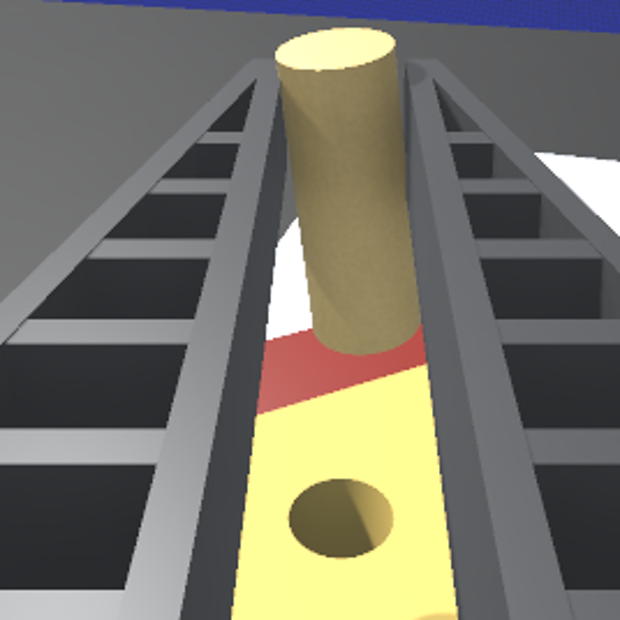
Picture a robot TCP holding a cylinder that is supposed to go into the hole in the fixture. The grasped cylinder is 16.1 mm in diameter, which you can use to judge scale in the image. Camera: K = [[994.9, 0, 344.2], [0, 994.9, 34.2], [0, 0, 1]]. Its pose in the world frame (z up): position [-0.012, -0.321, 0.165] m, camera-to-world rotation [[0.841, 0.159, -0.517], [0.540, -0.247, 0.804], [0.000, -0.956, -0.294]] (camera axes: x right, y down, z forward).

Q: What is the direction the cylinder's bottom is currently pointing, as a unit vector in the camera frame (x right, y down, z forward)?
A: [0.11, 0.94, 0.32]
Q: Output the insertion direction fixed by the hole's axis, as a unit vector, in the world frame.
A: [0.00, 0.00, -1.00]
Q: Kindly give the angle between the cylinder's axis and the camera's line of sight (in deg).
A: 55 deg
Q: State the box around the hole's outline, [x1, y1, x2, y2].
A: [288, 478, 393, 558]
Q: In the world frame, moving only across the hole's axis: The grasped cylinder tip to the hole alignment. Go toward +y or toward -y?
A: -y
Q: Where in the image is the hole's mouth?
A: [341, 516]
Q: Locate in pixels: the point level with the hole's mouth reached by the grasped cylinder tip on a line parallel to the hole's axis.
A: [365, 518]
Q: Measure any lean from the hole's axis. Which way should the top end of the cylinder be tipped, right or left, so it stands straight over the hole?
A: It should be tipped right.
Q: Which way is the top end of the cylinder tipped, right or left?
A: It's tipped left.
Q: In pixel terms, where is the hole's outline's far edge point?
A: [341, 478]
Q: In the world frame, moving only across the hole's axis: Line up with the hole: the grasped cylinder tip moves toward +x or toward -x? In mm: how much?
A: -x, 4 mm
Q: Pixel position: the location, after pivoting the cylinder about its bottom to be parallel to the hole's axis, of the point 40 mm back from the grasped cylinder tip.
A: [368, 63]
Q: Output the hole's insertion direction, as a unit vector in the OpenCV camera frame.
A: [0.00, 0.96, 0.29]
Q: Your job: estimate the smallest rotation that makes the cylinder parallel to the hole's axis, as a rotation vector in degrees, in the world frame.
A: [-5, 4, 0]
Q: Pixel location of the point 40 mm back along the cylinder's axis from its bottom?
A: [337, 68]
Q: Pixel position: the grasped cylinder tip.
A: [366, 320]
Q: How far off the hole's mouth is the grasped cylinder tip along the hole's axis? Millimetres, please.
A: 36 mm
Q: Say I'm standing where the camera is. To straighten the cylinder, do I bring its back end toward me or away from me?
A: Away
